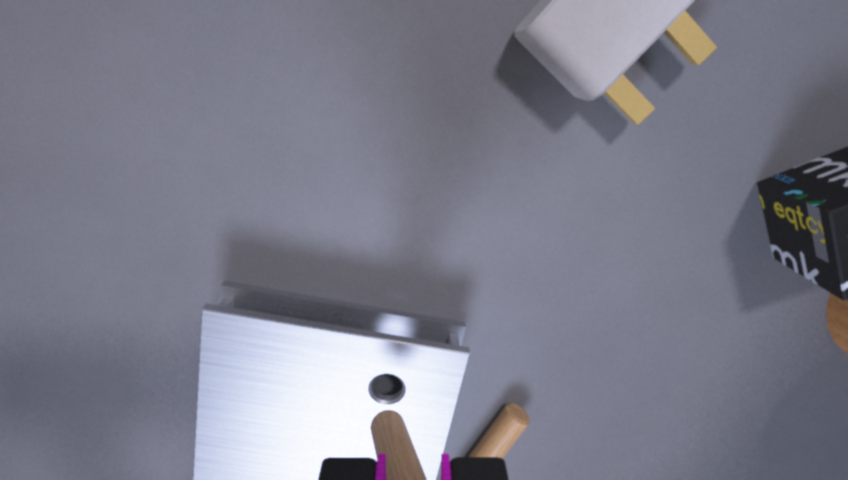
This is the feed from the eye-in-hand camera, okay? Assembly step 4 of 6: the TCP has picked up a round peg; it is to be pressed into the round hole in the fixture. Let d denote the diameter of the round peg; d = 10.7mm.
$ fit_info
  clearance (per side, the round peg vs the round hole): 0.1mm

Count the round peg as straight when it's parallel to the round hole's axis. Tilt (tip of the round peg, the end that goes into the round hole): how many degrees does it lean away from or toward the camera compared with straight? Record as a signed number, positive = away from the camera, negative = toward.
18.4°
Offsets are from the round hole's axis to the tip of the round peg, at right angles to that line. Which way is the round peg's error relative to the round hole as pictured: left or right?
Right
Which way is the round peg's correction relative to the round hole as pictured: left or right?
Left
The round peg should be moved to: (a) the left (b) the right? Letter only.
a
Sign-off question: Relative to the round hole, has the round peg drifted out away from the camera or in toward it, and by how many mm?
Out away from the camera, 0.8 mm
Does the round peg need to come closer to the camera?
Yes.
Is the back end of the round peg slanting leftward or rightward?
It slants rightward.
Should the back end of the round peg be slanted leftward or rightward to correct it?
It should be slanted leftward.
